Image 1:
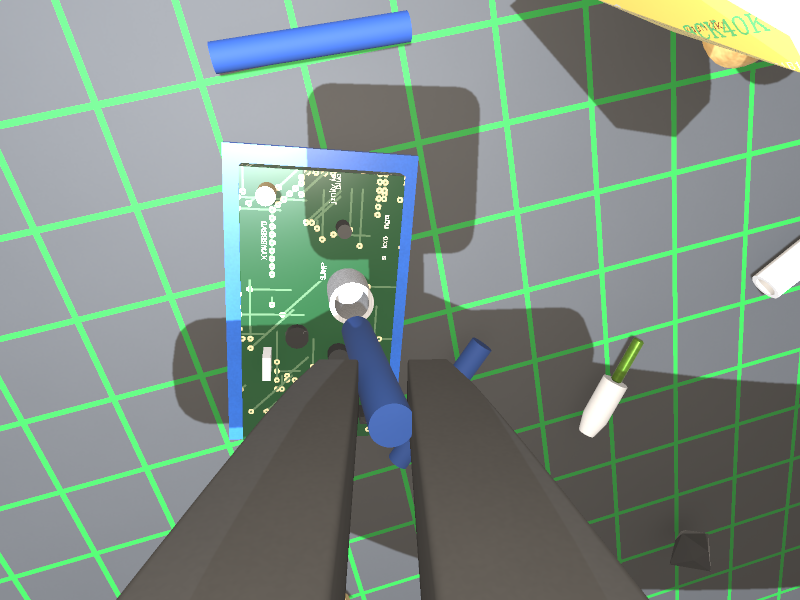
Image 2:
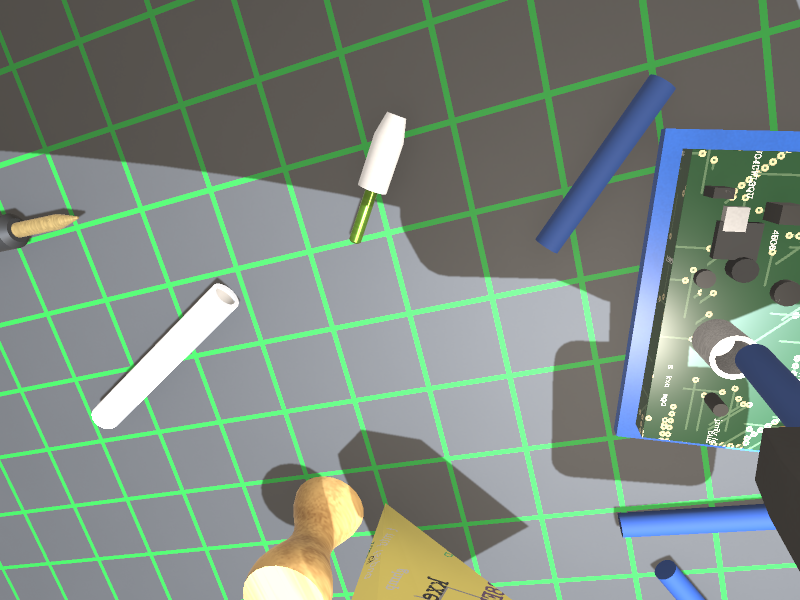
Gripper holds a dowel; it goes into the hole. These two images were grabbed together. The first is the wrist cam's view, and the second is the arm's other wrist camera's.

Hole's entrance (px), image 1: (351, 303)
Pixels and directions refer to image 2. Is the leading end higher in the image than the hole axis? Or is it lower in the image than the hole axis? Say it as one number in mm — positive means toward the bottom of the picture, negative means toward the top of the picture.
-4
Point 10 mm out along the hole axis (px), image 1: (355, 317)
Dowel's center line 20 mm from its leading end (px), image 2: (793, 404)
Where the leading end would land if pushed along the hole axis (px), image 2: (736, 343)
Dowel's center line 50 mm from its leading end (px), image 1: (389, 417)
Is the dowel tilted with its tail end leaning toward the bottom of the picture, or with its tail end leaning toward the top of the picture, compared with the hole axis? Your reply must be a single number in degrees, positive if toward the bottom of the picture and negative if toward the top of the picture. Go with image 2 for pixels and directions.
+6
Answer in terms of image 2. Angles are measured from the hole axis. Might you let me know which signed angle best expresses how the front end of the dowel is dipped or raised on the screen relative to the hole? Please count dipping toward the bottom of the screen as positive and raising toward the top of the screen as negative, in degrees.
-6°
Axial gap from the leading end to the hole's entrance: 10 mm
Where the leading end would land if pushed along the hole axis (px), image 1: (353, 316)
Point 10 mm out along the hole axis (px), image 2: (752, 373)
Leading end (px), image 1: (356, 330)
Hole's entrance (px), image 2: (735, 357)
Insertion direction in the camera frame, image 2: [0.18, -0.28, 0.94]
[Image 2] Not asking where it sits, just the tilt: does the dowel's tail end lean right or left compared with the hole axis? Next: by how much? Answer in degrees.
0°
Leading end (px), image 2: (753, 358)
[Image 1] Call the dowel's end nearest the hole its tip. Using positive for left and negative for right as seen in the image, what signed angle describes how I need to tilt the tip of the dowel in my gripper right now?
-2°
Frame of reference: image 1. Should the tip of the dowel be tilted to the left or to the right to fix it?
The tip should be tilted to the right.
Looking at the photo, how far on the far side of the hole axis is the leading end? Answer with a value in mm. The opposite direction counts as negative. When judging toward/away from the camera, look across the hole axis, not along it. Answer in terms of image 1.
+4
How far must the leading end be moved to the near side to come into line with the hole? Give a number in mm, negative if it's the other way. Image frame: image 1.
+4
